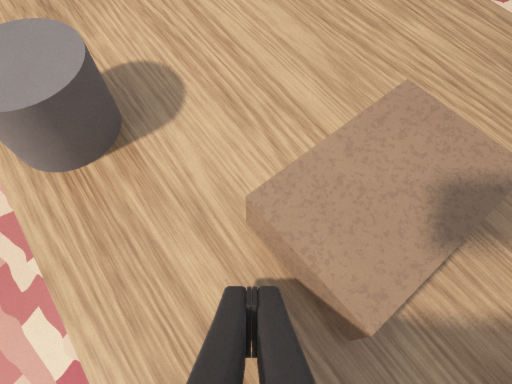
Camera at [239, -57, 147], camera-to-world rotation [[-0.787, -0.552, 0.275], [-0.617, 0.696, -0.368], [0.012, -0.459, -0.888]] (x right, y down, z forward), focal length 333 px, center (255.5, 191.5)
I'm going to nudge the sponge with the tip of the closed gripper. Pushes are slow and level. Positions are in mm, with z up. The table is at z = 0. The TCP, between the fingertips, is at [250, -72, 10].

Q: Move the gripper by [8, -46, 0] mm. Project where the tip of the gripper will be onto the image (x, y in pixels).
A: [301, 215]

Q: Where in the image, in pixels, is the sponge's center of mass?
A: [381, 197]

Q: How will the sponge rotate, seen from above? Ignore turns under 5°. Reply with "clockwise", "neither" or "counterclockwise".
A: clockwise

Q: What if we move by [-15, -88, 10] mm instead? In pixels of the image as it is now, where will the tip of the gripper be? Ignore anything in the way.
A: [400, 167]

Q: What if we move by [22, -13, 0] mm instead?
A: [231, 251]
